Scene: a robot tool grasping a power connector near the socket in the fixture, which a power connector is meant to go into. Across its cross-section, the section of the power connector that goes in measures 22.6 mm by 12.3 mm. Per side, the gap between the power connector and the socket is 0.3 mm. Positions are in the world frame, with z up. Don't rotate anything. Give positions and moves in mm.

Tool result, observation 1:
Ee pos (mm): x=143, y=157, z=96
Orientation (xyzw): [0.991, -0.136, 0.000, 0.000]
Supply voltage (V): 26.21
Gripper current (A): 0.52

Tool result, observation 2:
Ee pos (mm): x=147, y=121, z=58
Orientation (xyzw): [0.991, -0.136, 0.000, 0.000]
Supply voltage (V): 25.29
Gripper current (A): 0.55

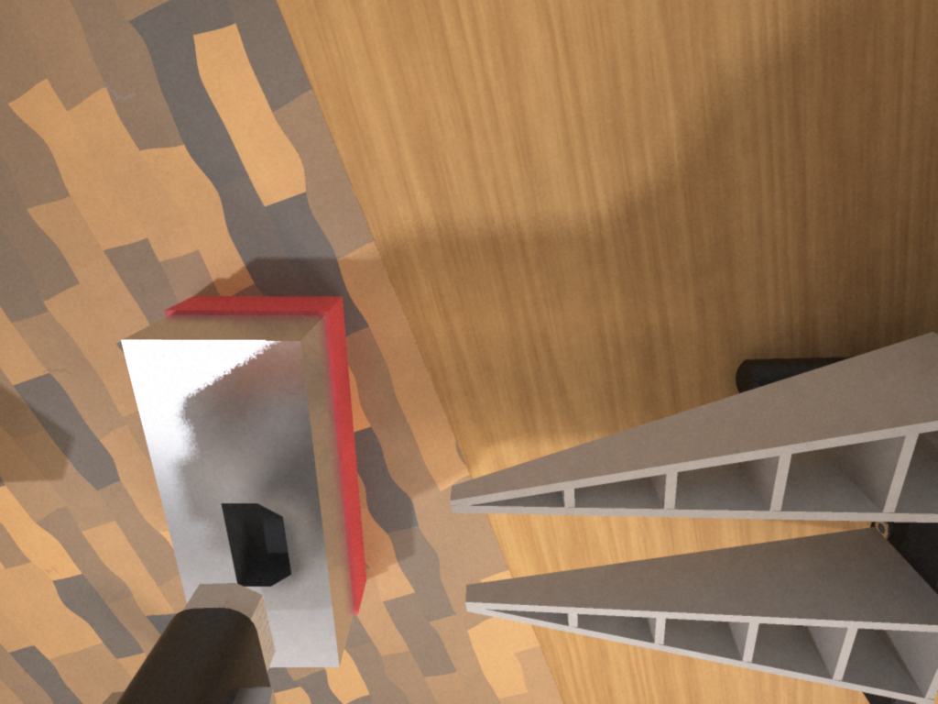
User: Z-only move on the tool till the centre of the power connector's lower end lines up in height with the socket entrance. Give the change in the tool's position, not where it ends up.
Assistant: x=0, y=0, z=-11
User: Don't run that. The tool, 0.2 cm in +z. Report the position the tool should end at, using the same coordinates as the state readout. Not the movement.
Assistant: x=147, y=121, z=60
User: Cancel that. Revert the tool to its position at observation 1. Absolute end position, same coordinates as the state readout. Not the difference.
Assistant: x=143, y=157, z=96
